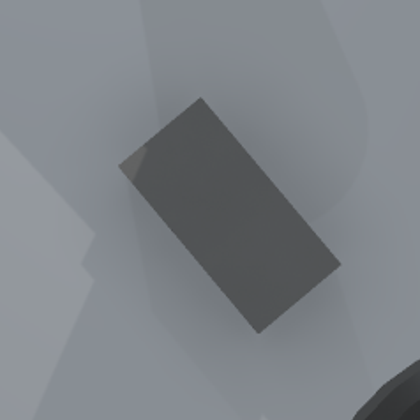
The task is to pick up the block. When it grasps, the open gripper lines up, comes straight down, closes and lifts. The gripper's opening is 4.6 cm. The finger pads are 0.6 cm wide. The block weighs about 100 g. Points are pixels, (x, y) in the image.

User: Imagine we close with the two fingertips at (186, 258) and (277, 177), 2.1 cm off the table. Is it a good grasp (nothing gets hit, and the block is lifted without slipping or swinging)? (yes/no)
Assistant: yes
